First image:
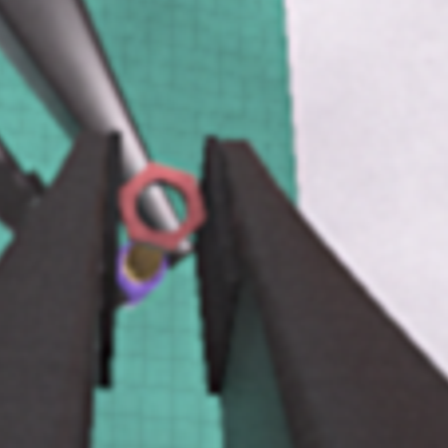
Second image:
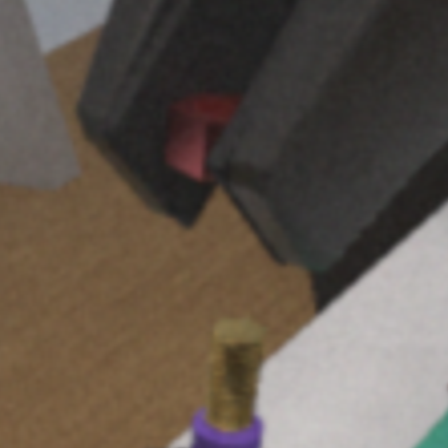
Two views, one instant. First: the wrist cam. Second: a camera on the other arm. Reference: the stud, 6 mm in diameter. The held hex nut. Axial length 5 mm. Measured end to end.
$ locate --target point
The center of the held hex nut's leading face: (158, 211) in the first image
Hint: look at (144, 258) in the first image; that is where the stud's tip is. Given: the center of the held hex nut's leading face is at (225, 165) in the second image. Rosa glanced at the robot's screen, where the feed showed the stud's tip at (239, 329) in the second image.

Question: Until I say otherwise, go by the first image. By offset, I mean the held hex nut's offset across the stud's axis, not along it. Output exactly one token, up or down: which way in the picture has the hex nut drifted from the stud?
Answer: up
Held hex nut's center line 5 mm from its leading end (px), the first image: (161, 205)
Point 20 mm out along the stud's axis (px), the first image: (152, 243)
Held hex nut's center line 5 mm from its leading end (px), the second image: (230, 109)
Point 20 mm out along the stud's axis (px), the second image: (261, 140)
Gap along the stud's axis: 18 mm
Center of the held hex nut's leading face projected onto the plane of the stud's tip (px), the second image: (208, 340)
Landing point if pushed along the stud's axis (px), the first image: (150, 230)
